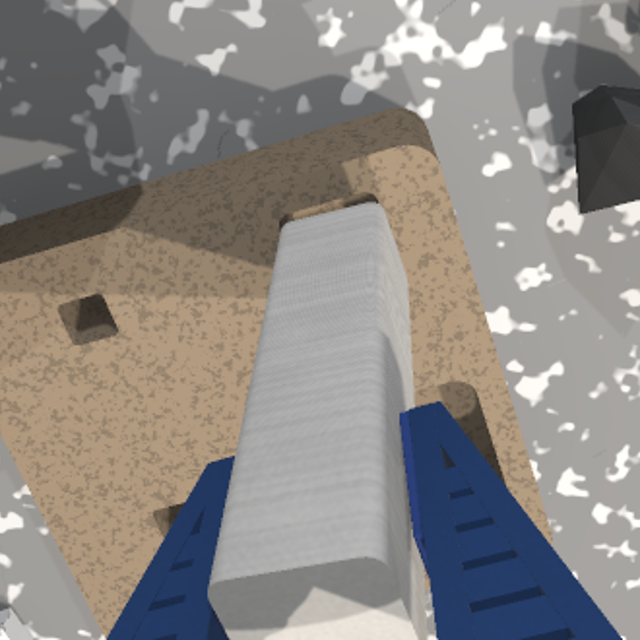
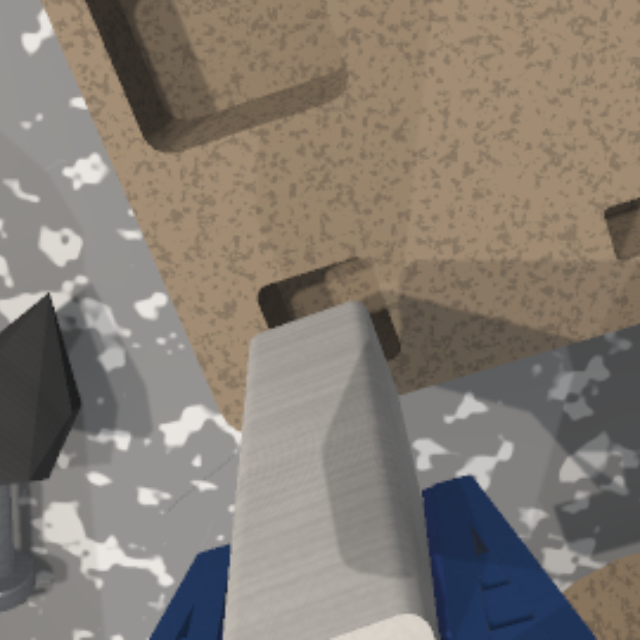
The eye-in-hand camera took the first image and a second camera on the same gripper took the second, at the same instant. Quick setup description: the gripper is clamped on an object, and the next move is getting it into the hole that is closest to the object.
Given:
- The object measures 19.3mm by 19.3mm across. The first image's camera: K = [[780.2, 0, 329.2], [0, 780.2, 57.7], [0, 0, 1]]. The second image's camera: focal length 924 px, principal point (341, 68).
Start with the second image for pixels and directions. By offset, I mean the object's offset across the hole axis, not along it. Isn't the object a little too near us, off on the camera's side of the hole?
No
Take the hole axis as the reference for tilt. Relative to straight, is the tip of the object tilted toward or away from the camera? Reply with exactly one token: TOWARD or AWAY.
AWAY
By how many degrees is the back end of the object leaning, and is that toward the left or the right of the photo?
3°, toward the right.
